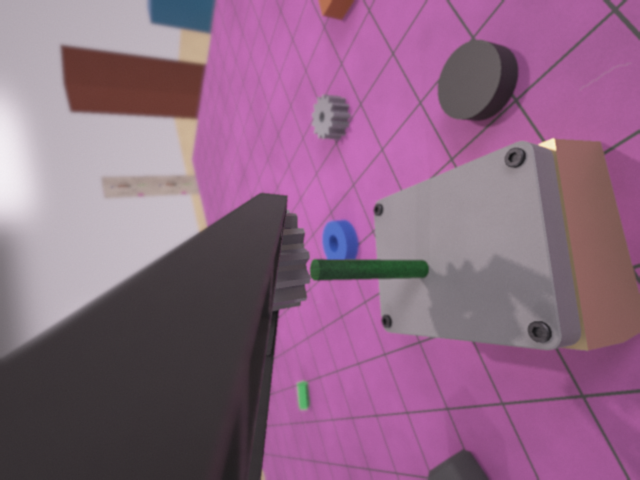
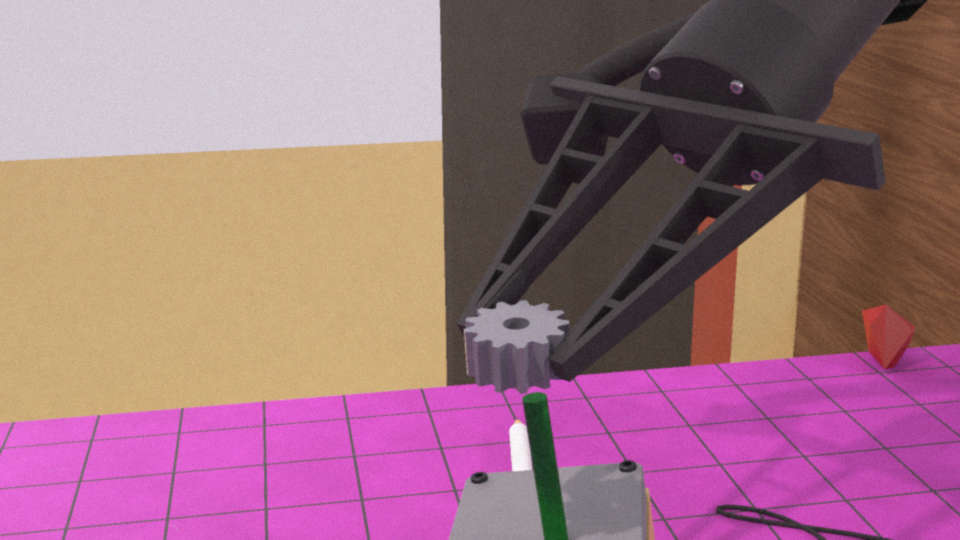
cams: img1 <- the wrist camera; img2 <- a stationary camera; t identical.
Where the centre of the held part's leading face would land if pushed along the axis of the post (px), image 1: [317, 258]
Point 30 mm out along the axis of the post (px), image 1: [232, 270]
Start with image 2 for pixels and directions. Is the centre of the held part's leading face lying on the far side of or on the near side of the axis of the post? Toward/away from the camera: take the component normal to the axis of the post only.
Far side
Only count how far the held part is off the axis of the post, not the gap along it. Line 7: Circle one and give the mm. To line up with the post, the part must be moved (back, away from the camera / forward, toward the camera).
Forward, toward the camera, 3 mm
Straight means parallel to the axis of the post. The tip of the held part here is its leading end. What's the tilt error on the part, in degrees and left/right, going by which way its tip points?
5.3° left
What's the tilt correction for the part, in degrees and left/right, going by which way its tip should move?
5.3° right
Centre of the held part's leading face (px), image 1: [292, 257]
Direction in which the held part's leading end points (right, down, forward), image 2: [0.06, 0.91, 0.41]
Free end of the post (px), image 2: [534, 397]
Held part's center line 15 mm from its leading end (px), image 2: [516, 326]
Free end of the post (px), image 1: [314, 269]
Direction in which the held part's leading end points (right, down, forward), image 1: [0.91, -0.09, 0.39]
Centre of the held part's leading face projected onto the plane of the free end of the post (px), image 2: [522, 395]
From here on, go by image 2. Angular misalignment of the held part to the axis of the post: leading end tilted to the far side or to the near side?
Far side
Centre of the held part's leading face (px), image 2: [518, 367]
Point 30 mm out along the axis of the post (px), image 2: [521, 310]
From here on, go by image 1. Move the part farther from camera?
Yes
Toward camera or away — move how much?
2 mm away from the camera.
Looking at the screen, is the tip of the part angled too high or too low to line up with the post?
Too high
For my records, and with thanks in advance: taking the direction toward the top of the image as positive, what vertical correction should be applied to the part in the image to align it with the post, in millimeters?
-4 mm
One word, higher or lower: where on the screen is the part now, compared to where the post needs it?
higher
